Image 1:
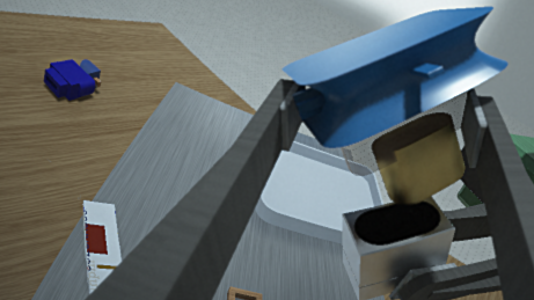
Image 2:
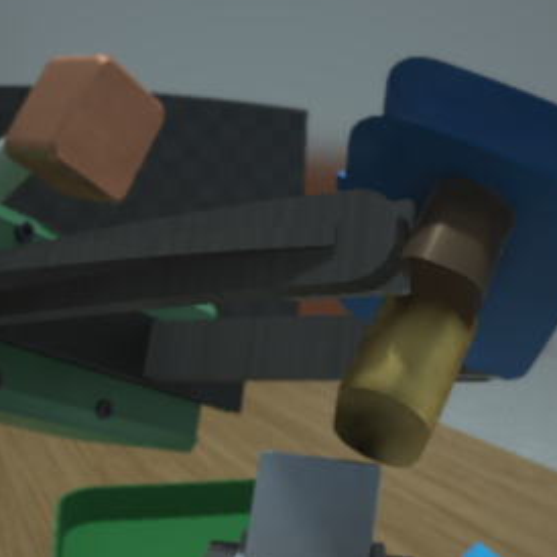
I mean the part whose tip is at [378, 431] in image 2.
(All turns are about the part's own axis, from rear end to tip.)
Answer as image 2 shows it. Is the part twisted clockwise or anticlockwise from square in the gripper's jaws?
Clockwise
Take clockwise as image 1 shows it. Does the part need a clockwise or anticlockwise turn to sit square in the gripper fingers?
Clockwise
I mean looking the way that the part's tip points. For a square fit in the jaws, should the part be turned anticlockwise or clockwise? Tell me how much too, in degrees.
26° clockwise
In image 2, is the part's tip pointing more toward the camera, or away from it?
Toward
